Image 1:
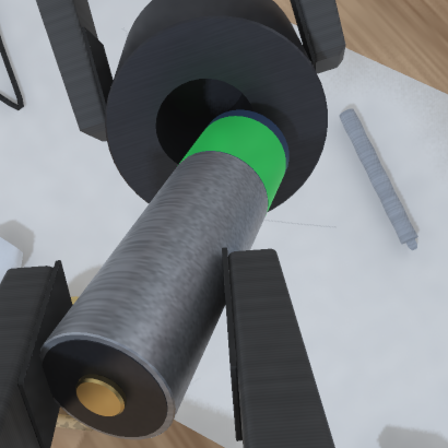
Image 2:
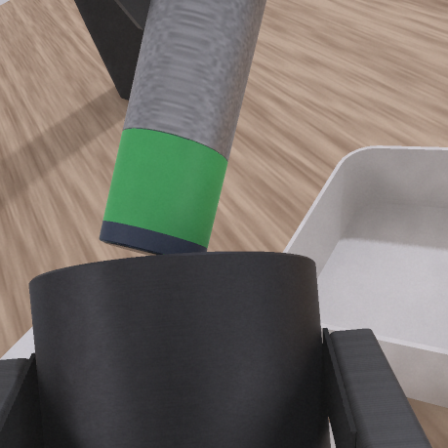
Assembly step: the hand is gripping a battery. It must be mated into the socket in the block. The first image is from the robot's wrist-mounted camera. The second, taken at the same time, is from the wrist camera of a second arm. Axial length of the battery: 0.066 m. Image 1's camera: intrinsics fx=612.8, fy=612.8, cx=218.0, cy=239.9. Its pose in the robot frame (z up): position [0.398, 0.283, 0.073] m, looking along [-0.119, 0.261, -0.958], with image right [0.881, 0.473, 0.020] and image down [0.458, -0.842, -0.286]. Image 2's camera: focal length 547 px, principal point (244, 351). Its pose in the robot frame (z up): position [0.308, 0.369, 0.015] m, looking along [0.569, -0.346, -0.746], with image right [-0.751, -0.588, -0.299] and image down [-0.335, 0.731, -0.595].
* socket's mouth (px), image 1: (206, 127)
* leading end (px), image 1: (245, 151)
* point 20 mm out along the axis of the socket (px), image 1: (208, 172)
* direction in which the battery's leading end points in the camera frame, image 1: [0.30, -0.56, 0.77]
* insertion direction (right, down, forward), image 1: [-0.04, -0.56, 0.83]
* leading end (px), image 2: (151, 254)
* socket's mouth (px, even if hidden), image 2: (186, 273)
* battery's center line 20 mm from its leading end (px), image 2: (178, 139)
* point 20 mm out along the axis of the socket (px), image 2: (175, 150)
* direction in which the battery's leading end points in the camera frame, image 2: [-0.24, 0.97, 0.10]
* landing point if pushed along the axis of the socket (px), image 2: (153, 280)
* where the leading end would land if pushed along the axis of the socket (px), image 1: (243, 142)
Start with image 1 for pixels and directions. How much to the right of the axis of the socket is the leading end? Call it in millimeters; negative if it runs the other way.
7.4
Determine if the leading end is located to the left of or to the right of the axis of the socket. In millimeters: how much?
7.4 mm right
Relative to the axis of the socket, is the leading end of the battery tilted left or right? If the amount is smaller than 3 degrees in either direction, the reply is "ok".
right
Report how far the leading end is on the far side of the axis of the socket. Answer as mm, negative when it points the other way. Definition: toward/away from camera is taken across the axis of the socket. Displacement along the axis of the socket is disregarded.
4.2
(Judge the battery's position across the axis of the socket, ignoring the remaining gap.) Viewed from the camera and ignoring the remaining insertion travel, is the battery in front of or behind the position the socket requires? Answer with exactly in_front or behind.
behind
